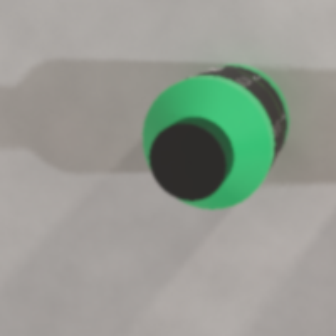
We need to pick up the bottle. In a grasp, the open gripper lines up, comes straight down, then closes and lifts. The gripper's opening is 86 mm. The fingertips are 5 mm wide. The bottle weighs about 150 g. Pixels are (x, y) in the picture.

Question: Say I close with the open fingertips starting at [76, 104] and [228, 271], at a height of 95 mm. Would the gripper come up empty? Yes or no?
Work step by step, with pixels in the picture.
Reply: Way in: clear.
Between the pads: nothing. They close 5 mm to the side of it.
Answer: Yes
